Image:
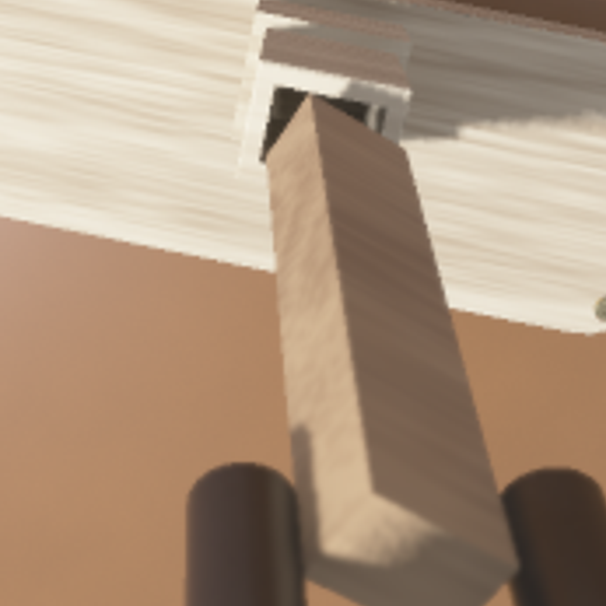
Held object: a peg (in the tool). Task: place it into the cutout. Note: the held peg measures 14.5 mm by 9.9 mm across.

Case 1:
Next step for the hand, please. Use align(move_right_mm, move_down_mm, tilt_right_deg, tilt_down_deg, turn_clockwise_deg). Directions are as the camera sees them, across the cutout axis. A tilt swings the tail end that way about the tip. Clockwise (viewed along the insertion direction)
align(-1.6, -1.0, -4, -13, -21)

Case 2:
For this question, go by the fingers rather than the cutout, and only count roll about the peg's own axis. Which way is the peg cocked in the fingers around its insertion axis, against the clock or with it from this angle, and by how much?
With the clock, 30.3°

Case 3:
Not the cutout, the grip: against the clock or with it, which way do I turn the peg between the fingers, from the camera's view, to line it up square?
against
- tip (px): x=336, y=153
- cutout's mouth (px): x=322, y=135
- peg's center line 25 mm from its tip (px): x=351, y=243
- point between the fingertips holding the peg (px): x=394, y=507
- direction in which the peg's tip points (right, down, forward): [0.02, -0.57, 0.82]
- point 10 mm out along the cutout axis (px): x=323, y=149
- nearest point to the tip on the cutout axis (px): x=323, y=145
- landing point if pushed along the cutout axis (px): x=334, y=143
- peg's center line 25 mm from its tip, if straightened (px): x=340, y=194
